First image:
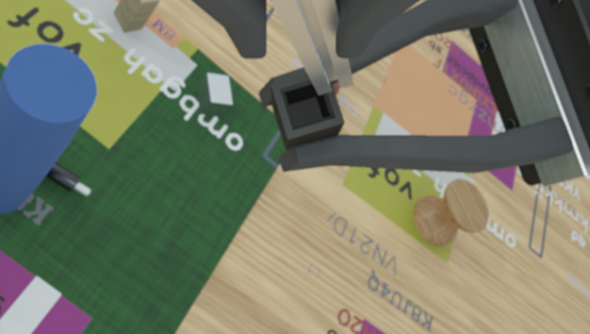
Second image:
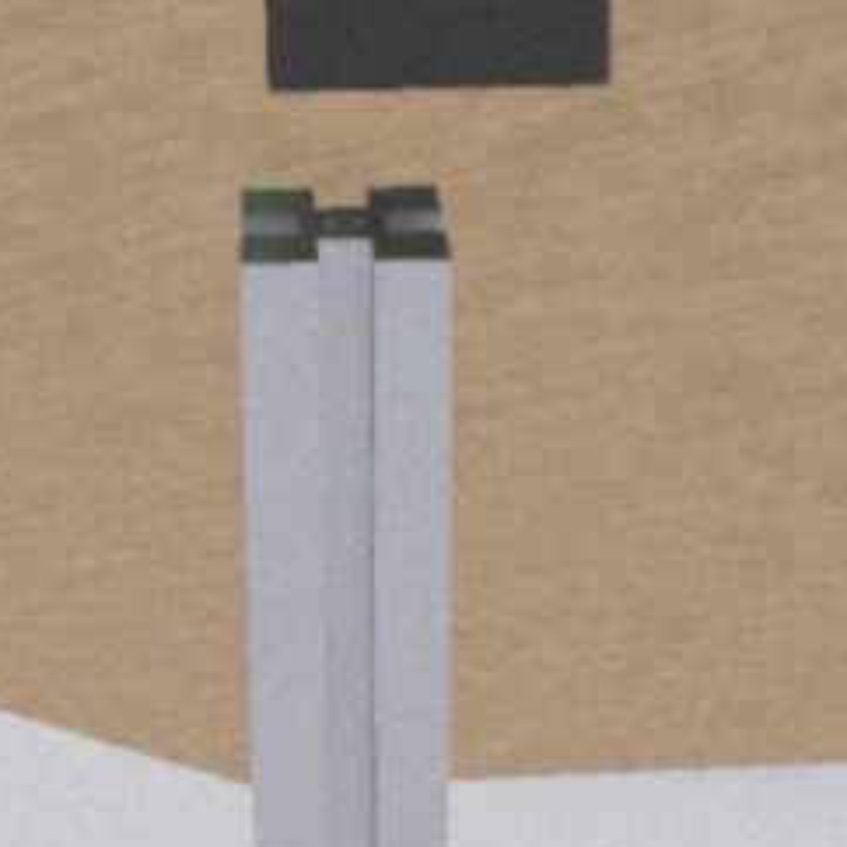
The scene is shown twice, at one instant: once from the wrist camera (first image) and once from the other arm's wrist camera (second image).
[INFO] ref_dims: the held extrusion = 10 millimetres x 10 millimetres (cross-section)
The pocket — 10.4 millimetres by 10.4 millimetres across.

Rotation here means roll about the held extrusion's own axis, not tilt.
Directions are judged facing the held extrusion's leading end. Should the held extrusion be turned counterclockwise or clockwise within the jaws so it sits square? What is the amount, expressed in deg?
Counterclockwise, 15°
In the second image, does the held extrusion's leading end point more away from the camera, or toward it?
Toward
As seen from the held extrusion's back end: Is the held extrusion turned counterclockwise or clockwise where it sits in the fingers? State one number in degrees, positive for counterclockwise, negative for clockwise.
15
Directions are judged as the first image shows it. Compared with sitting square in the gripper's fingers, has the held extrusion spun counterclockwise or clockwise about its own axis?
Counterclockwise
